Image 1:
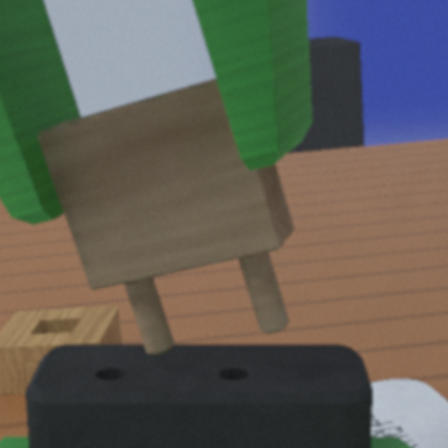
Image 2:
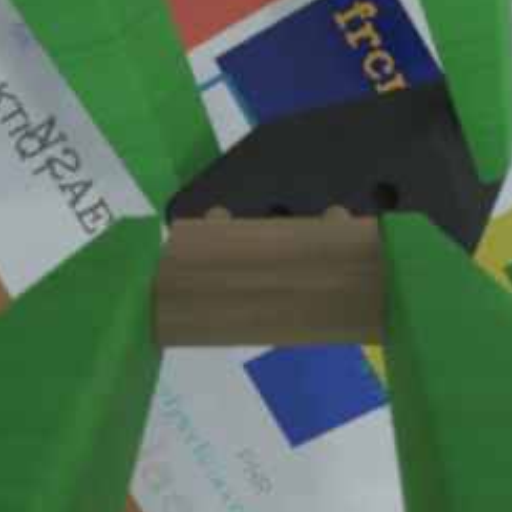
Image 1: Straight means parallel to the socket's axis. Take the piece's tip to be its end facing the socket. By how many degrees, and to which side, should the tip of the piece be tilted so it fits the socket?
17° to the left

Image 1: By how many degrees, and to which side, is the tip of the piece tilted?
17° to the right

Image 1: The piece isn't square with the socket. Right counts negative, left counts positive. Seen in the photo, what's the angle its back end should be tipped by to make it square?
-17°

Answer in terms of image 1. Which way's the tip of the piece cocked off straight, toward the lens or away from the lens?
Toward

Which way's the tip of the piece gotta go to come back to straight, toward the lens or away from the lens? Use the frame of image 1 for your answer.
Away

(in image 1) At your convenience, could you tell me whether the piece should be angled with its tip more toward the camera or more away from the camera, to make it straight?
Away

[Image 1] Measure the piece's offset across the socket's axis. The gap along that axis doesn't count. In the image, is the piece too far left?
No

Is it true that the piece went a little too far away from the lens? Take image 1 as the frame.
No

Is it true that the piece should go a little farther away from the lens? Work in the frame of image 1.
Yes

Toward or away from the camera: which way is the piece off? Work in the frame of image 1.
Toward the camera
